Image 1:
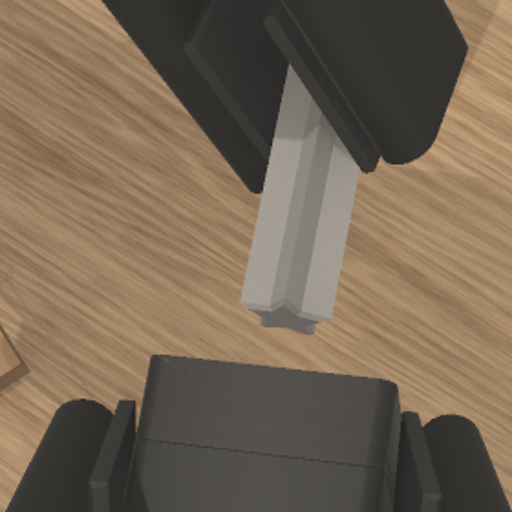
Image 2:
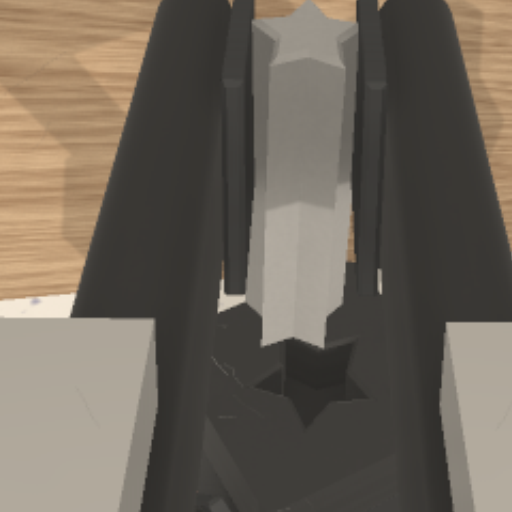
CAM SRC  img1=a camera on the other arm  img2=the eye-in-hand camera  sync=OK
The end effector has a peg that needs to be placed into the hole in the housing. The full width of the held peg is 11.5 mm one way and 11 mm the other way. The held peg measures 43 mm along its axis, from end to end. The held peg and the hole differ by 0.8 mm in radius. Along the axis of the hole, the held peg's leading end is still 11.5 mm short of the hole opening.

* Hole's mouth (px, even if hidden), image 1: (287,406)
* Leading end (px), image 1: (285,320)
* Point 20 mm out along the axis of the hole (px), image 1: (312,254)
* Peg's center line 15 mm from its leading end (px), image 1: (307,209)
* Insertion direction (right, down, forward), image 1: [-0.15, 0.97, -0.17]
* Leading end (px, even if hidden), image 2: (293,317)
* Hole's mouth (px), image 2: (313,375)
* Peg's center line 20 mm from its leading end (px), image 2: (299,197)
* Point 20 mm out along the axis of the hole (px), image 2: (316,268)
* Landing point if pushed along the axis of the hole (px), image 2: (292,376)
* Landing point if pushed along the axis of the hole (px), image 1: (270,407)
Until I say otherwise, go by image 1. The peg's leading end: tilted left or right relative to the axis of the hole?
Left
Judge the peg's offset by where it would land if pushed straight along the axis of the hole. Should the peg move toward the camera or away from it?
toward
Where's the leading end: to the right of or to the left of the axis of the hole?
Left
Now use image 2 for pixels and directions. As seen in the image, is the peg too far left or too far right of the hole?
Too far left
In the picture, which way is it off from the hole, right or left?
left
